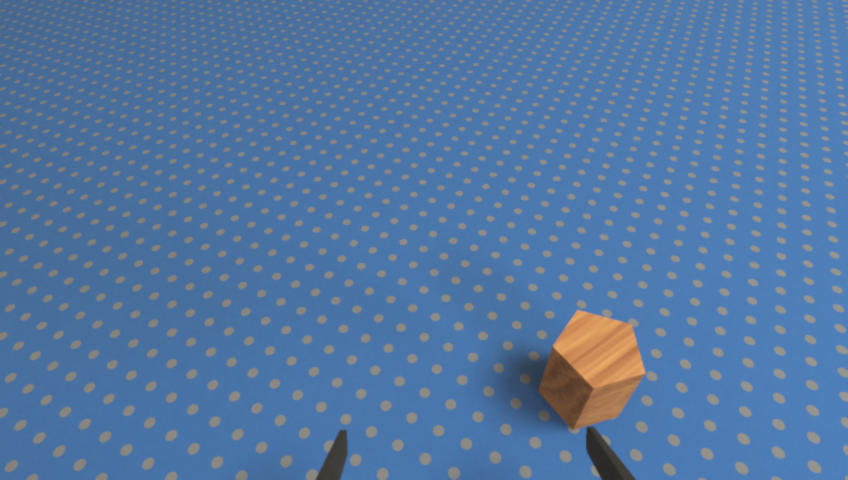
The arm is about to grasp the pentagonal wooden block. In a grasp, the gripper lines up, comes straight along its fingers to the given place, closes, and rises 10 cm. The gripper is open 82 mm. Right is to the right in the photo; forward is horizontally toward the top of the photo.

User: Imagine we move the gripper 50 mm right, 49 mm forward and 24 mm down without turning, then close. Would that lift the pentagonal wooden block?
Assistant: Yes
